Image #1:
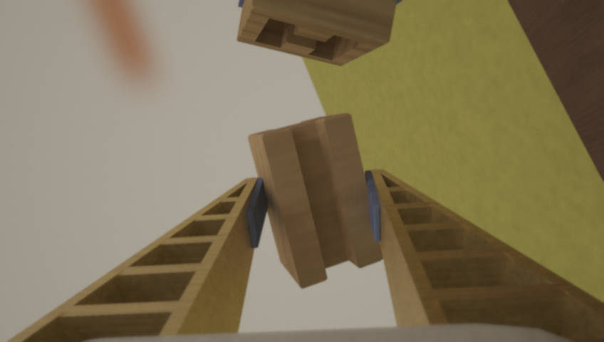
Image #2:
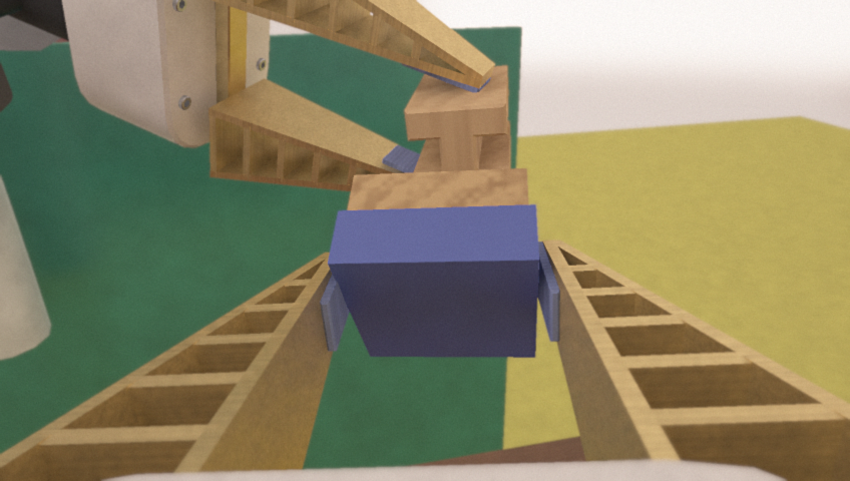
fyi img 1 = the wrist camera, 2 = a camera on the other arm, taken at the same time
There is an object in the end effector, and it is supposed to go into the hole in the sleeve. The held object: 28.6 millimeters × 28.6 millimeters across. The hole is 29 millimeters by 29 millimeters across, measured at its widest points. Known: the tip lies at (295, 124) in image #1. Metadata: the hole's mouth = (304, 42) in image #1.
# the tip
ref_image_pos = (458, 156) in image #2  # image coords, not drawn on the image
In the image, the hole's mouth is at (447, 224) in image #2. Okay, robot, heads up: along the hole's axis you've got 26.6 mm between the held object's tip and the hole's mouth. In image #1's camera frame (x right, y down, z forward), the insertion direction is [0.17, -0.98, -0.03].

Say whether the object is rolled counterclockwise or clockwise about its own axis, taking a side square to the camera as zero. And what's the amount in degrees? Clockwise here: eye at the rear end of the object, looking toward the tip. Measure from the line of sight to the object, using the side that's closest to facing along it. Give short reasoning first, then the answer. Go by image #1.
Across its tip, its midline runs from (255, 134) to (332, 115)
Square to the camera, that would run from (255, 134) to (334, 114)
So it's rolled about 15° clockwise
Answer: 15 degrees clockwise
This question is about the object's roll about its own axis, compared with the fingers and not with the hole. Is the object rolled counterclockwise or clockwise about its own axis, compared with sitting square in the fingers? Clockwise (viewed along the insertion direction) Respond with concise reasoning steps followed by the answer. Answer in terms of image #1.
Across its tip, its midline runs from (255, 134) to (332, 115)
Square in the fingers, that would run from (256, 133) to (334, 114)
So it's rolled about 20° clockwise
Answer: Clockwise
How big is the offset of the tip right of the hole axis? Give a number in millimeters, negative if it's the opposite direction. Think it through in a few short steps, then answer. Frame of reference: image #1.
Tip at (295, 124), hole at (304, 42)
Gap along the axis ≈ 26.6 mm
Pushed straight in, it lands at (308, 44)
Its miss has a component of 4.4 px right
Scale that way ≈ 3.06 px/mm
Offset = 4.4 / 3.06 = 1.4 mm
Answer: 1.4
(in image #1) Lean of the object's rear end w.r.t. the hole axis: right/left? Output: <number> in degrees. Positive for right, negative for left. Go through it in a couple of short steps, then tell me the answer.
Tip at (295, 124)
30 mm back along its center line: (315, 210)
If it were straight, that would be at (279, 213)
The difference has a component of 35.8 px right
At about 2.96 px/mm, that's 35.8 / 2.96 = 12.1 mm
Its rear end leans asin(12.1 / 30) = 24° that way, so its tip points left
Answer: 24
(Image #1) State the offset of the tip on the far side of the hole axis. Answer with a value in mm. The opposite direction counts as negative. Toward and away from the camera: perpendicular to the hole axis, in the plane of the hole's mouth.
2.1
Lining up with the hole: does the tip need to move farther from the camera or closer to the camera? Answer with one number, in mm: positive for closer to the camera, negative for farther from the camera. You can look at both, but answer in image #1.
2.1
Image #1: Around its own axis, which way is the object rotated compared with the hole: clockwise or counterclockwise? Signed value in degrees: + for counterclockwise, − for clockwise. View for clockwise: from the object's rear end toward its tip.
-1
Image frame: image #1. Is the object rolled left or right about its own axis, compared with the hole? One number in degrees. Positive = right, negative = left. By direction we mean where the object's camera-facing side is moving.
1
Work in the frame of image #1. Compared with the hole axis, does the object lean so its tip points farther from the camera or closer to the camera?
Closer
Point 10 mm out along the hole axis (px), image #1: (299, 72)
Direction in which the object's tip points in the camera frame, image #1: [-0.24, -0.96, -0.14]
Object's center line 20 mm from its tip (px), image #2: (463, 134)
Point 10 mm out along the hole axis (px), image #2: (449, 195)
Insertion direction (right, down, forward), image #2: [-0.07, 0.80, -0.60]
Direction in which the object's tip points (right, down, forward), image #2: [-0.13, 0.48, -0.87]
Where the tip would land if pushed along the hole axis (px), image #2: (454, 228)
